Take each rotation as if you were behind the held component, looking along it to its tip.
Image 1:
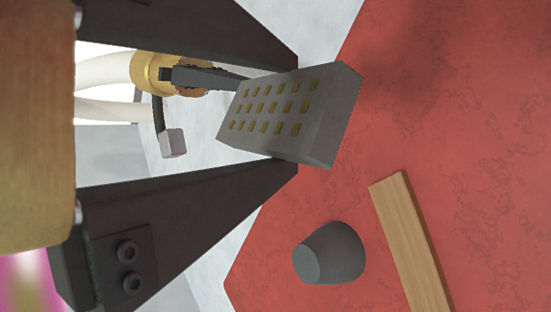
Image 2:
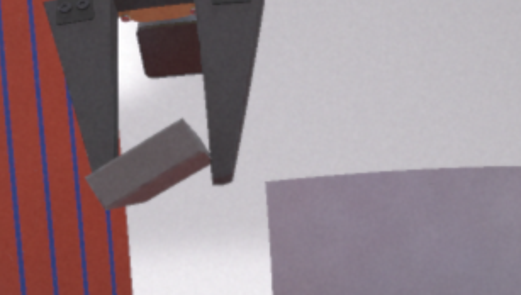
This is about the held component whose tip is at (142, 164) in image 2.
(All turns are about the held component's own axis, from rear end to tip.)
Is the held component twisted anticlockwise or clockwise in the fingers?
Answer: clockwise

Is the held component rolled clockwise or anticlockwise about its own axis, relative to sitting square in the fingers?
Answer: clockwise
